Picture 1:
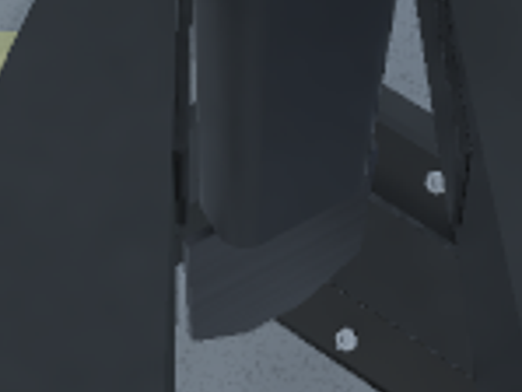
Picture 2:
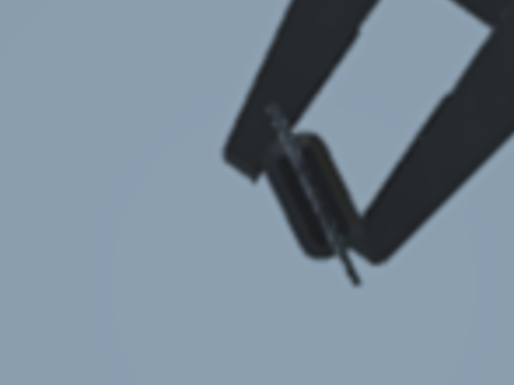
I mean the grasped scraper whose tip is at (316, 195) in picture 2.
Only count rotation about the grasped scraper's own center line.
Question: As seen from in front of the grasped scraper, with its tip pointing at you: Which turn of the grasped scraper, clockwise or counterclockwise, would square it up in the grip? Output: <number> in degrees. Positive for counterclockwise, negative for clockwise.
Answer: +29
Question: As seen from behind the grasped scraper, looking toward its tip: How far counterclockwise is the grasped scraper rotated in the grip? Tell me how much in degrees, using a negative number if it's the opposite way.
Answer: +29
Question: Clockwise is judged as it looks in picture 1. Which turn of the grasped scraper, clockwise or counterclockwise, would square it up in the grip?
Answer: clockwise
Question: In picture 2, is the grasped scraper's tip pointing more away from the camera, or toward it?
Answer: toward
